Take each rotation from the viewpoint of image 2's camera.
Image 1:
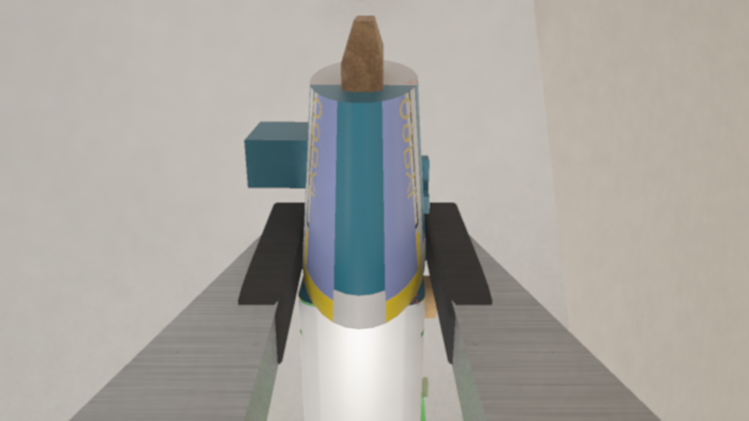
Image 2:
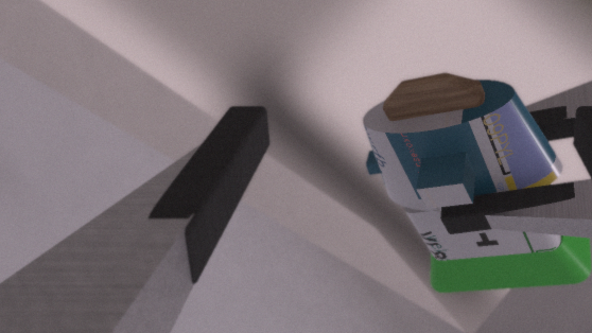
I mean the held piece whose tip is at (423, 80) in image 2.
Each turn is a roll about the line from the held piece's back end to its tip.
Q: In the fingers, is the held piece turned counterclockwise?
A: No
